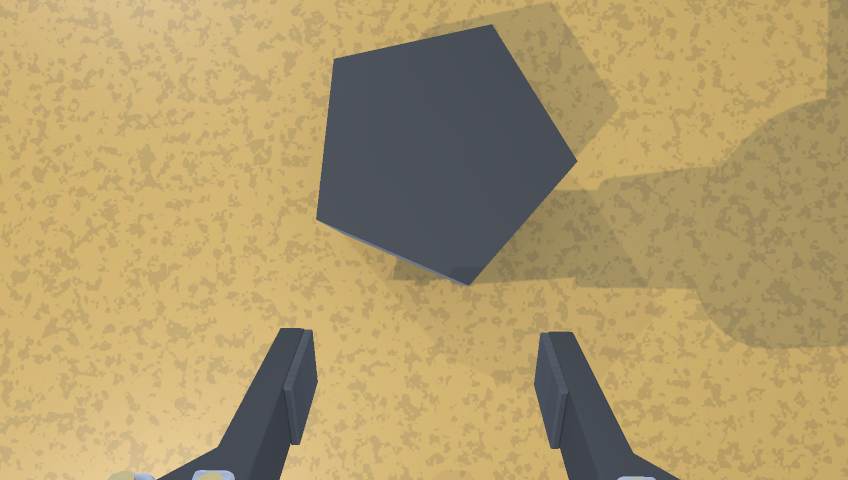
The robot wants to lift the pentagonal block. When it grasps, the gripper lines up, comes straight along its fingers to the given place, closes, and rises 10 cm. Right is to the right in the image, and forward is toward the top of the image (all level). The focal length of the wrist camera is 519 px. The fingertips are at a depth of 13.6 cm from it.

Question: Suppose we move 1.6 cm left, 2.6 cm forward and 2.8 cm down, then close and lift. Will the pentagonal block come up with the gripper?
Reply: No.

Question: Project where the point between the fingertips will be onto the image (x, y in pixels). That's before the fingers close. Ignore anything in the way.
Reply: (374, 261)

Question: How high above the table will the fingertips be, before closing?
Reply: 2.0 cm

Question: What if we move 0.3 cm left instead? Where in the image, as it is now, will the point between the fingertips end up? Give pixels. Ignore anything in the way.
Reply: (415, 357)
